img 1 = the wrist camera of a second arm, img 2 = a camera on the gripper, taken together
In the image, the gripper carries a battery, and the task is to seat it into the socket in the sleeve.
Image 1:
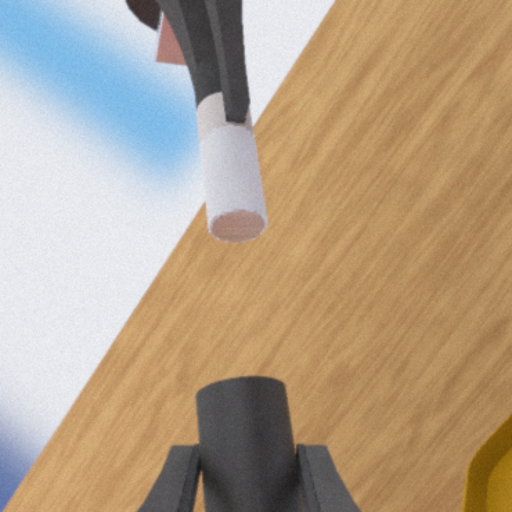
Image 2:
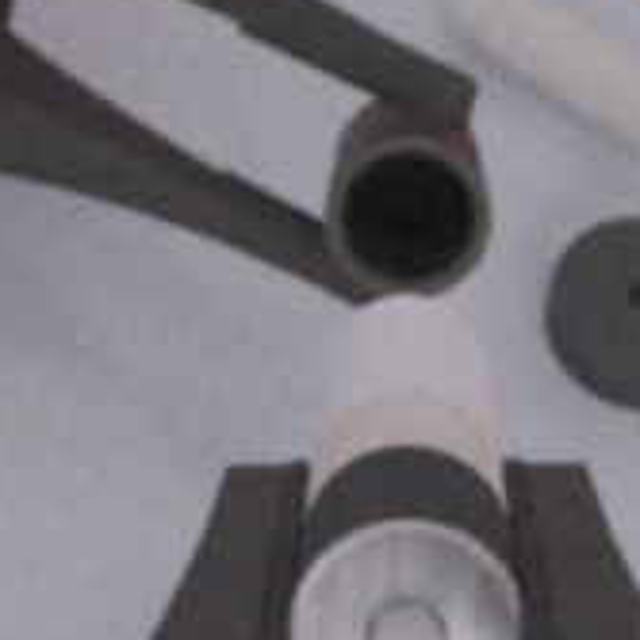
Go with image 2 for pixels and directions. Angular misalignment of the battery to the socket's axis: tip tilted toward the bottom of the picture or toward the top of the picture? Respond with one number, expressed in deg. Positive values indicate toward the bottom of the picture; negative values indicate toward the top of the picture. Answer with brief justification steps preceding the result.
Tip at (405, 372)
30 mm back along its center line: (406, 505)
If it were straight, that would be at (406, 505)
The difference has a component of 0.0 px toward the bottom of the picture
At about 13.17 px/mm, that's 0.0 / 13.17 = 0.0 mm
Its tail end leans asin(0.0 / 30) = 0° that way
Final answer: 0
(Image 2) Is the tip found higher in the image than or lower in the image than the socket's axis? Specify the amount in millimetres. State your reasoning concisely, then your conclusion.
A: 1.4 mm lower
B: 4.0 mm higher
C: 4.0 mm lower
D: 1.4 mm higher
Tip at (405, 372), socket at (408, 219)
Gap along the axis ≈ 41.9 mm
Pushed straight in, it lands at (405, 253)
Its miss has a component of 34.5 px toward the bottom of the picture
Scale that way ≈ 8.62 px/mm
Offset = 34.5 / 8.62 = 4.0 mm
Final answer: C
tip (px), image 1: (238, 227)
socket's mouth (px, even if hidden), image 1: (240, 392)
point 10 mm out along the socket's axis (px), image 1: (235, 349)
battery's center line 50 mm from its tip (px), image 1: (218, 76)
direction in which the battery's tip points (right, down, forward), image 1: [0.11, 0.89, -0.44]
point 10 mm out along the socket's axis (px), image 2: (408, 240)
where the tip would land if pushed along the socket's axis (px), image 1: (259, 391)
